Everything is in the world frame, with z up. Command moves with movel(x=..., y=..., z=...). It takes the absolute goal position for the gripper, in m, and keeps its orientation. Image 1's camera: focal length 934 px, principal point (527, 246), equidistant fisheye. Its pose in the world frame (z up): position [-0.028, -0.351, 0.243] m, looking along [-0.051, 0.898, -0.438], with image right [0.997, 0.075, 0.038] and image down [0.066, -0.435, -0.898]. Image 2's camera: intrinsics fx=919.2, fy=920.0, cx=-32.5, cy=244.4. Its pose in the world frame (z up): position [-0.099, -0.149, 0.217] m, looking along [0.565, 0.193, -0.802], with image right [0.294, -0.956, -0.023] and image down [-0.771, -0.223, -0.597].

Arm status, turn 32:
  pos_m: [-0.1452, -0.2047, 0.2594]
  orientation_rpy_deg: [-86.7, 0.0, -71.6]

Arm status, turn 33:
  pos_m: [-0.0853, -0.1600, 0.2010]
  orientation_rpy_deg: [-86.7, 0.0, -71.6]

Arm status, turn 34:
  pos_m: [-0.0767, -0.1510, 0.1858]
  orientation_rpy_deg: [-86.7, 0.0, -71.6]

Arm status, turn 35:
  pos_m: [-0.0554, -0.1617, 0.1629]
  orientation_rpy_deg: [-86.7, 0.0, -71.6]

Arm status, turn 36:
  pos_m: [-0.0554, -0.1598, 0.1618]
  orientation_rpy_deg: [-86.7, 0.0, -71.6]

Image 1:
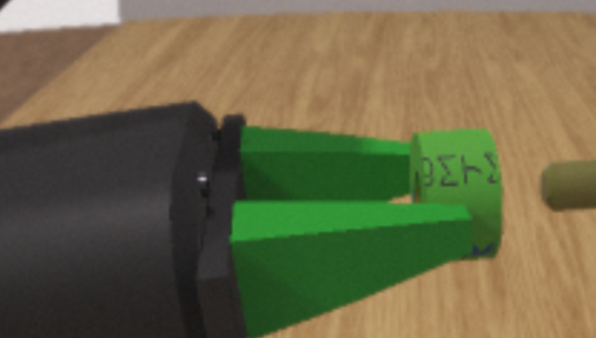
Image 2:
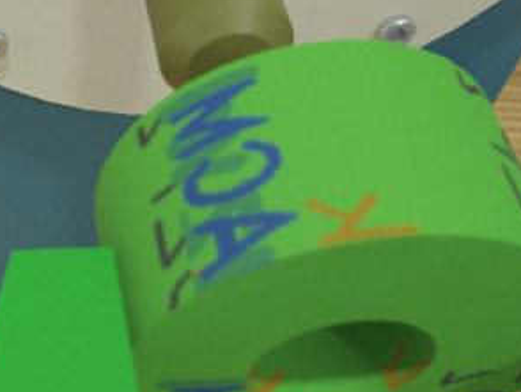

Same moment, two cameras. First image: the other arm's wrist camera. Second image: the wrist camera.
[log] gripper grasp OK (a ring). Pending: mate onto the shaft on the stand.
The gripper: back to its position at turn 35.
movel(x=-0.0554, y=-0.1617, z=0.1629)
